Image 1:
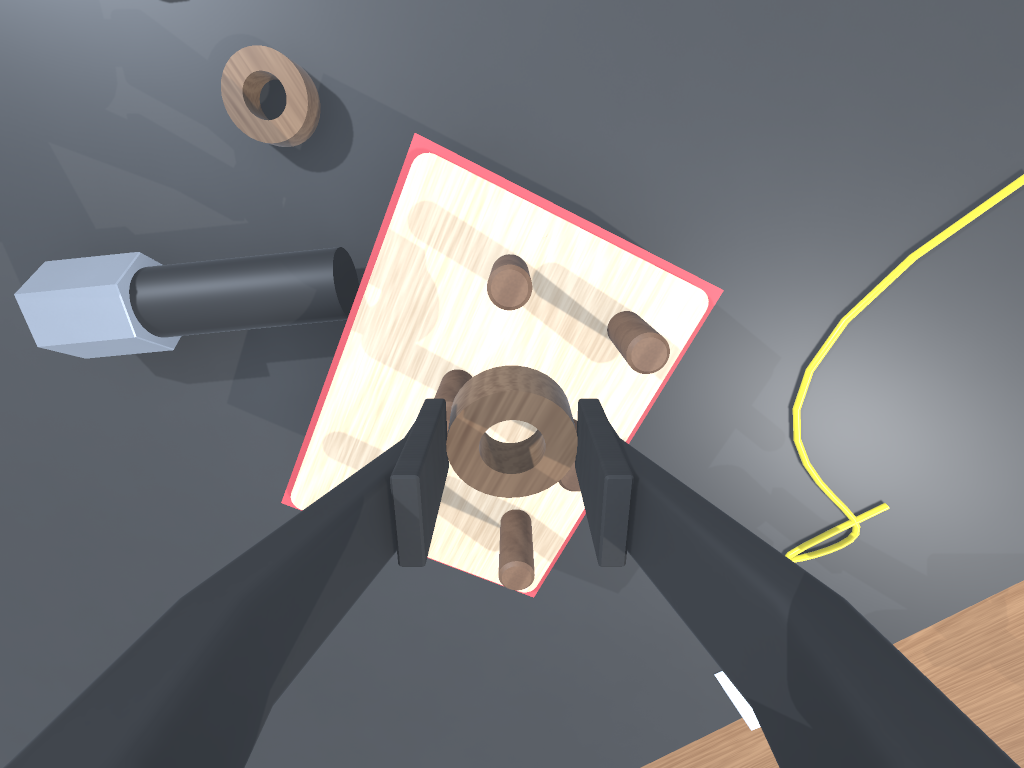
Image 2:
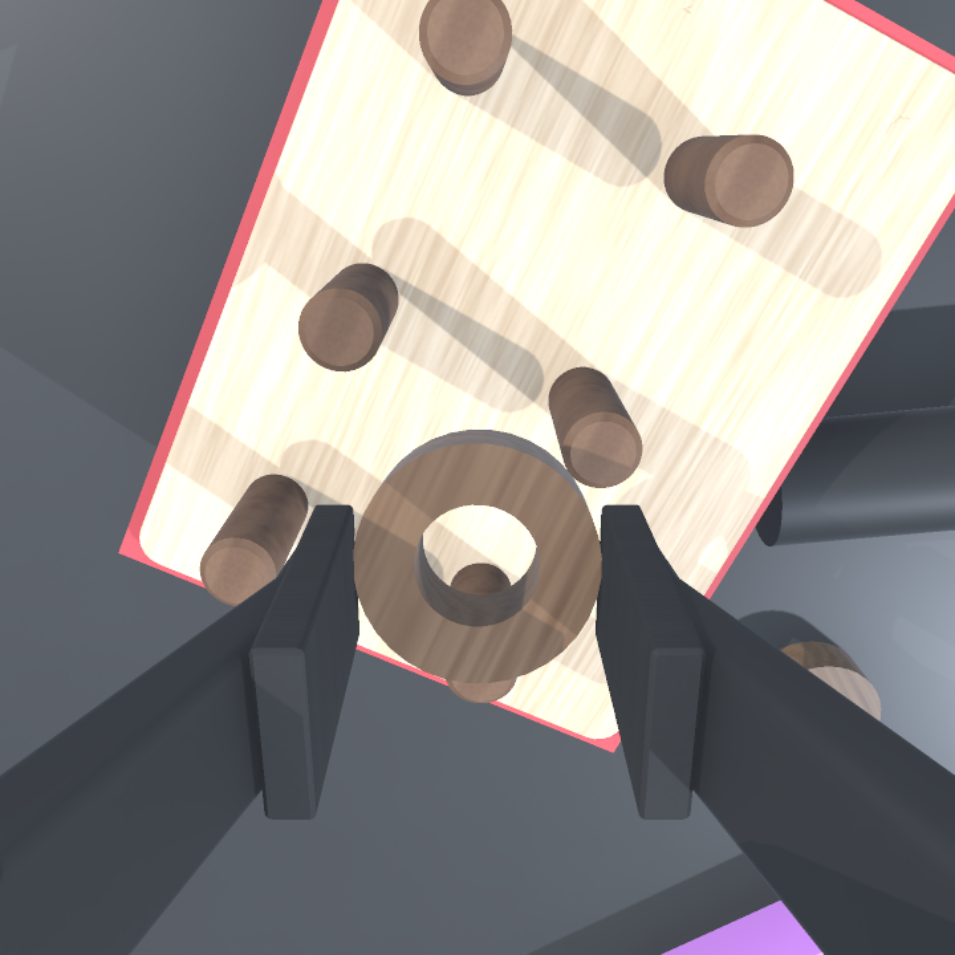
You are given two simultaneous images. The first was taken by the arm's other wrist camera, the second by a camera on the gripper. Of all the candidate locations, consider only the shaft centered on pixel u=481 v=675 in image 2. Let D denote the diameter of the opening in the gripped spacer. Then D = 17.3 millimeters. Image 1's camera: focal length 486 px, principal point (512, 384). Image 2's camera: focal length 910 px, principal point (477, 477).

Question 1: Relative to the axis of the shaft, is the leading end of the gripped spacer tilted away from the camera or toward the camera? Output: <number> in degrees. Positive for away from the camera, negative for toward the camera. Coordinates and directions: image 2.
9
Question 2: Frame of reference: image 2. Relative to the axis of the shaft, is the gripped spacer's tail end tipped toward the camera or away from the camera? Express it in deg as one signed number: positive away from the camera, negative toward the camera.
-9
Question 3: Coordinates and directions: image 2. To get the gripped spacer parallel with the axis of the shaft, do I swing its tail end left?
no
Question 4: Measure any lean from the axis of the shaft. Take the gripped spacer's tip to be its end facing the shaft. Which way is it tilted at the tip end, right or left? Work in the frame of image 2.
right
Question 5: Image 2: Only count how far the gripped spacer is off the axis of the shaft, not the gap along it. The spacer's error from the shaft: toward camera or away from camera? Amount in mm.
Toward camera, 34.1 mm.
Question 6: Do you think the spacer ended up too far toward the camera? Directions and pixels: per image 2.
Yes
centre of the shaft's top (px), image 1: (509, 288)
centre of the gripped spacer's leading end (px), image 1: (510, 418)
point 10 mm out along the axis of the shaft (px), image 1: (509, 294)
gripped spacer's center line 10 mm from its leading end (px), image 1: (511, 439)
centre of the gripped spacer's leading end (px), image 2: (479, 540)
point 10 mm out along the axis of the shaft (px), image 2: (481, 707)
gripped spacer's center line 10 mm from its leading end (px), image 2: (477, 558)
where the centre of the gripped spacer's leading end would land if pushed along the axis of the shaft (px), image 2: (479, 501)
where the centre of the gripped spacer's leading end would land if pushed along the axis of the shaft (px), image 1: (510, 397)
